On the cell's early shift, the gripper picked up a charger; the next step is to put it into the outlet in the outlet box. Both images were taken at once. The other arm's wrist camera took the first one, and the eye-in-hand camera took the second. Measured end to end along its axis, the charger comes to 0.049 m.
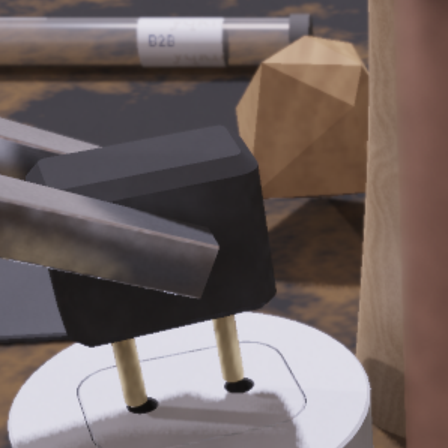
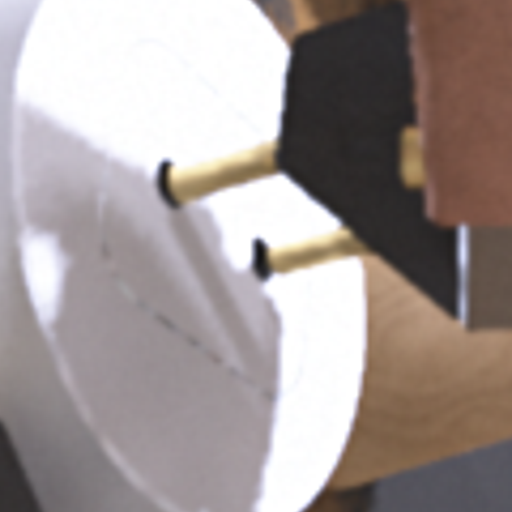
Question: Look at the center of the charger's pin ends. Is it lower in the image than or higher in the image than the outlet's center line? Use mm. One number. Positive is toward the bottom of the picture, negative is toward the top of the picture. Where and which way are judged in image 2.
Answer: +0.6
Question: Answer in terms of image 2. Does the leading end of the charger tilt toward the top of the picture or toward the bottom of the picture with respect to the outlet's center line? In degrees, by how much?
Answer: down, 1°
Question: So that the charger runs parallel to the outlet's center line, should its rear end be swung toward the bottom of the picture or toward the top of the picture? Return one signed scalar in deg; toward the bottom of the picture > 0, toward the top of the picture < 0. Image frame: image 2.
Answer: +1
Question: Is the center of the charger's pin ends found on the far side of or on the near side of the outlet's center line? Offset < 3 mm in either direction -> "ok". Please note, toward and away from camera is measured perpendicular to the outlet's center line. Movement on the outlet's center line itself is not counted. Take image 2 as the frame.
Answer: ok
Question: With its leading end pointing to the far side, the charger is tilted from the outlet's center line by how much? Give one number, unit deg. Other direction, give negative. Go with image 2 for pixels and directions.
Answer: +2
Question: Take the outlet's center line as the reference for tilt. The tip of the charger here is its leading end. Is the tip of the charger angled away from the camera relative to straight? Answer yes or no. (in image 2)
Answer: yes
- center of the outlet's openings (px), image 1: [191, 395]
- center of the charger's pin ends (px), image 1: [185, 389]
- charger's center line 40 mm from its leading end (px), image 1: [149, 204]
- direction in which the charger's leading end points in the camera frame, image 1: [0.02, 0.81, 0.59]
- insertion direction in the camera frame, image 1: [-0.02, 0.82, 0.57]
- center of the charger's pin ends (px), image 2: [229, 225]
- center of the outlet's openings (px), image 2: [218, 222]
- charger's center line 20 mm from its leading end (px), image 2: [379, 183]
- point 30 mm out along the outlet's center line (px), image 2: [449, 164]
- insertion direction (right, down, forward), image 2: [-0.90, 0.23, 0.37]
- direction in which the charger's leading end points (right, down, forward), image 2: [-0.88, 0.25, 0.41]
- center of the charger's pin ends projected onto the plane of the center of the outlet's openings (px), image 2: [211, 229]
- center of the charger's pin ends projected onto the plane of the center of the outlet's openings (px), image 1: [187, 400]
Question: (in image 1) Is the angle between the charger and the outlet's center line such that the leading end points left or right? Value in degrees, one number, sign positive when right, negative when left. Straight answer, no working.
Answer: +3
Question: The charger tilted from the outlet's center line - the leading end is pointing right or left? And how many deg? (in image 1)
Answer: right, 3°
